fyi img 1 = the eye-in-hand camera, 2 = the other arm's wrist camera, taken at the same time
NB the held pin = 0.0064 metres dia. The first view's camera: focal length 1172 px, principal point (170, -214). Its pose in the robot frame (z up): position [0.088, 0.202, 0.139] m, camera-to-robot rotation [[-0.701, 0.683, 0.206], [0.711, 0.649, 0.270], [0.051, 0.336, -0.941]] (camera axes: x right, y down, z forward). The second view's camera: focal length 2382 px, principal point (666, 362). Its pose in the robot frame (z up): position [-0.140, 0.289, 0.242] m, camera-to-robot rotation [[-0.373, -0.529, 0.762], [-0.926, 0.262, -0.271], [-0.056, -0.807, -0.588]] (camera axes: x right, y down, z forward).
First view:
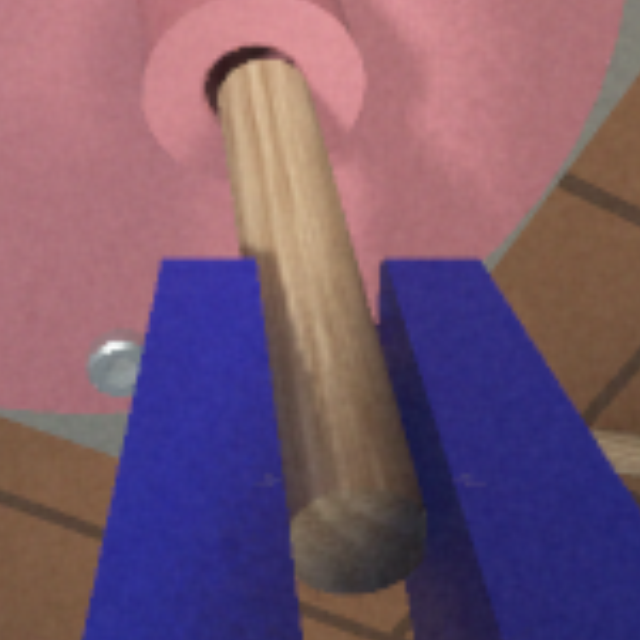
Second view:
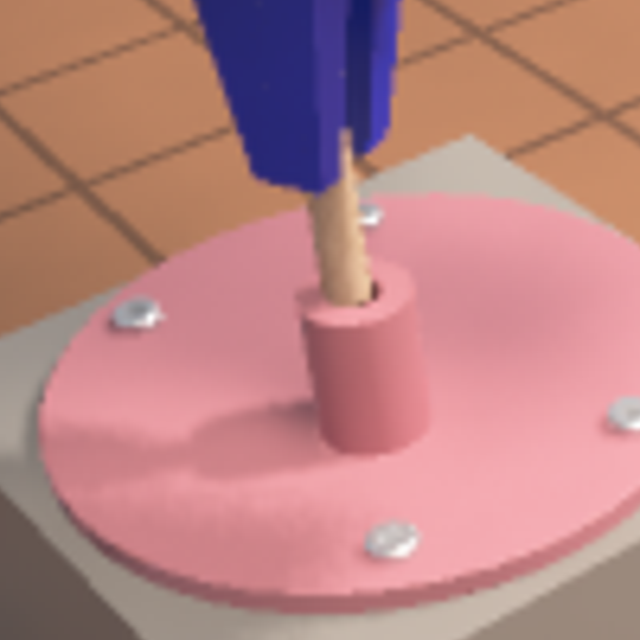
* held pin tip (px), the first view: (264, 99)

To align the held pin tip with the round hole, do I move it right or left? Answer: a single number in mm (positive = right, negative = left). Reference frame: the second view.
0.9
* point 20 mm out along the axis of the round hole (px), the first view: (298, 312)
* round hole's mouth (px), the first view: (253, 90)
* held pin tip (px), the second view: (347, 292)
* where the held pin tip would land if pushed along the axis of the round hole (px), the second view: (347, 293)
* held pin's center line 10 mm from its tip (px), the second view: (336, 227)

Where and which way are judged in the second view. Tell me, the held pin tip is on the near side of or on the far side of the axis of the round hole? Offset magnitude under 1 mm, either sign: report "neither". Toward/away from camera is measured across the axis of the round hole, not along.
neither
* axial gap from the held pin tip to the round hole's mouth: 0.2 mm
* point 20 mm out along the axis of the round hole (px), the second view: (333, 158)

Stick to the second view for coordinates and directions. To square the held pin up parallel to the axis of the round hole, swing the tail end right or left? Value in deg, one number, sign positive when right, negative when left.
0

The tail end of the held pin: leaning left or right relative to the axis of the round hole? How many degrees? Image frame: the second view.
0°
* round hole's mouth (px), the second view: (354, 291)
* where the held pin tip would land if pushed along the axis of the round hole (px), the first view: (264, 97)
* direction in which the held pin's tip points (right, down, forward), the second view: [0.06, 0.81, 0.58]
